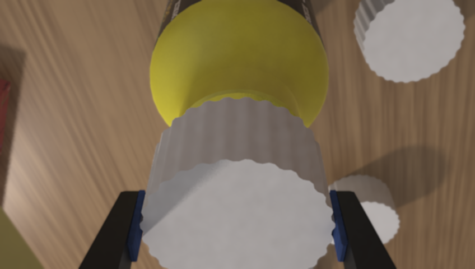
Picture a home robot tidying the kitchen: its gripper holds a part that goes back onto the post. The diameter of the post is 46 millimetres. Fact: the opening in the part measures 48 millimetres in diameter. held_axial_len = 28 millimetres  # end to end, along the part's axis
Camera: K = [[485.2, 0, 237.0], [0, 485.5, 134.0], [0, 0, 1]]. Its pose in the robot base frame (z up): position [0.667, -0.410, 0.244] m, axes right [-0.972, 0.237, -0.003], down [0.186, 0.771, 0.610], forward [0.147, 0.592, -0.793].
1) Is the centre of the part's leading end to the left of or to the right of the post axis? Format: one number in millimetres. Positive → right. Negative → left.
-0.4
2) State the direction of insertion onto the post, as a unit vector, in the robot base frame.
[0.00, 0.00, -1.00]
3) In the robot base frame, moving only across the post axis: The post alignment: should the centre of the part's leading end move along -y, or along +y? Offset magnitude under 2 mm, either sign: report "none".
+y
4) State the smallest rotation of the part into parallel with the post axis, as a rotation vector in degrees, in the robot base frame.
[0, 0, 0]
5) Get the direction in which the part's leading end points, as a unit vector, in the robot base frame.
[-0.01, 0.00, -1.00]
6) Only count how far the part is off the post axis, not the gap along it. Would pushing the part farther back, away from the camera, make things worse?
No
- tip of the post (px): (239, 144)
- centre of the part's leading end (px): (238, 166)
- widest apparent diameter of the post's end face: 123 px
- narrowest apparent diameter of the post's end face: 96 px
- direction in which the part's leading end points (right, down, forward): [0.01, -0.61, 0.79]
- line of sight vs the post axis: 39 degrees
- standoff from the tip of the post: 18.2 mm
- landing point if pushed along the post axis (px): (238, 132)
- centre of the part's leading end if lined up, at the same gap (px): (239, 179)
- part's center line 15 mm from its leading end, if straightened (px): (238, 200)
